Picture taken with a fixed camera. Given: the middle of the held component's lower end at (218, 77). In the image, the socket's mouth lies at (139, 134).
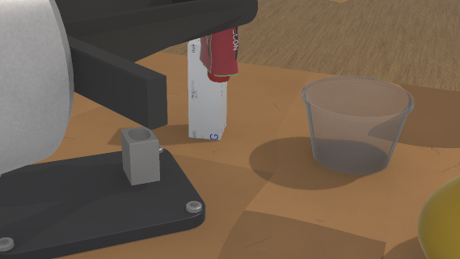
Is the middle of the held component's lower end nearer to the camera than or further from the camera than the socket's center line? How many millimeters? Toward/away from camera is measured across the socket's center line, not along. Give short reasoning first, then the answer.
Lower end at (218, 77), socket at (139, 134)
Gap along the axis ≈ 22.4 mm
Pushed straight in, it lands at (218, 127)
Its miss has a component of 5.2 px further from the camera
Scale that way ≈ 1.02 px/mm
Offset = 5.2 / 1.02 = 5.1 mm
=> Further, 5.1 mm
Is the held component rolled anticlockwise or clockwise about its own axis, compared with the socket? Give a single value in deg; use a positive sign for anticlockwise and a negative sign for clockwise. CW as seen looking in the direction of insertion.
-5
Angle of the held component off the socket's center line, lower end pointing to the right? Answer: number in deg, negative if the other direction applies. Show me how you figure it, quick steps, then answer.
Lower end at (218, 77)
10 mm back along its center line: (218, 54)
If it were straight, that would be at (218, 54)
The difference has a component of 0.0 px to the right
At about 2.5 px/mm, that's 0.0 / 2.5 = 0.0 mm
Its rear end leans asin(0.0 / 10) = 0° that way
=> 0
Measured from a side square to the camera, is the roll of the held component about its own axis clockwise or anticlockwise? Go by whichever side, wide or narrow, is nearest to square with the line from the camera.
Anticlockwise
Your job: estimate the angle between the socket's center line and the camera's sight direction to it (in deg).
65°
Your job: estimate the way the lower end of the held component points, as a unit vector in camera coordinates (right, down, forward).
[-0.05, 0.90, 0.43]
